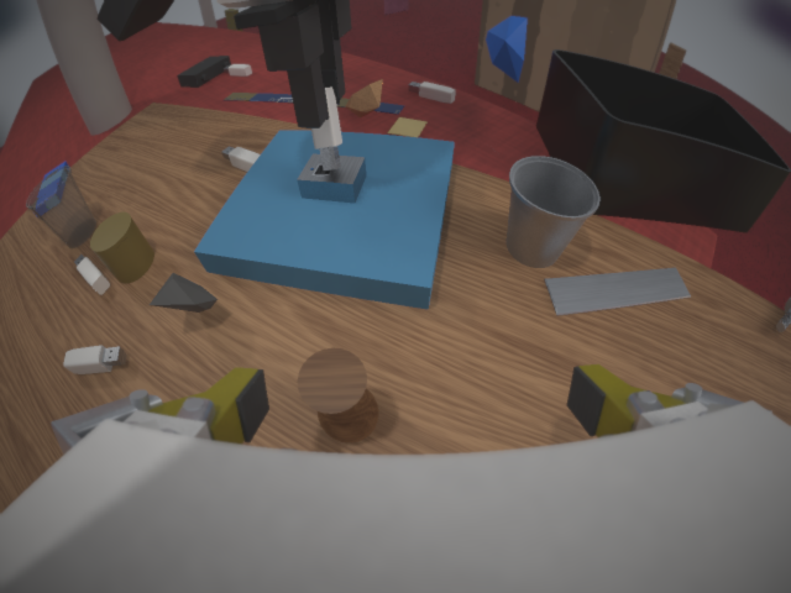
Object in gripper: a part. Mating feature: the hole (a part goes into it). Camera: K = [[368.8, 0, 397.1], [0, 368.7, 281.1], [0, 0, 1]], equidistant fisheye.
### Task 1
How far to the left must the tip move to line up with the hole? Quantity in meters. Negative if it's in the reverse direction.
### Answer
0.005
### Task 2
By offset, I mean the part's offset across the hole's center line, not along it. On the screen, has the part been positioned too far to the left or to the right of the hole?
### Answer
It has been positioned too far to the right.
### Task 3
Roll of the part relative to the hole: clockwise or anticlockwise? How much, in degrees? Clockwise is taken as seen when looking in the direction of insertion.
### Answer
Can't tell exactly from this view: somewhere between 18° clockwise and 16° anticlockwise. A closer look or another angle would help.
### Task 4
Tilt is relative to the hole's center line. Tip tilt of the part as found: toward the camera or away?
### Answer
As found, the tip is tilted 25° toward the camera.
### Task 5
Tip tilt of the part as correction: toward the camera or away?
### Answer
As correction, the tip should be tilted 25° away from the camera.
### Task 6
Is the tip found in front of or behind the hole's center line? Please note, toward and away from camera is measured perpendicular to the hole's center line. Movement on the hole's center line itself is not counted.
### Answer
In front
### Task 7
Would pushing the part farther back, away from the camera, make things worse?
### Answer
No
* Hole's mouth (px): (323,170)
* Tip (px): (332,168)
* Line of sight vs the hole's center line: 54°
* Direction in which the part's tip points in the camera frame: [0.12, 0.86, 0.49]
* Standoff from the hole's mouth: 0.003 m
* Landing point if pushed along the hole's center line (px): (333,172)
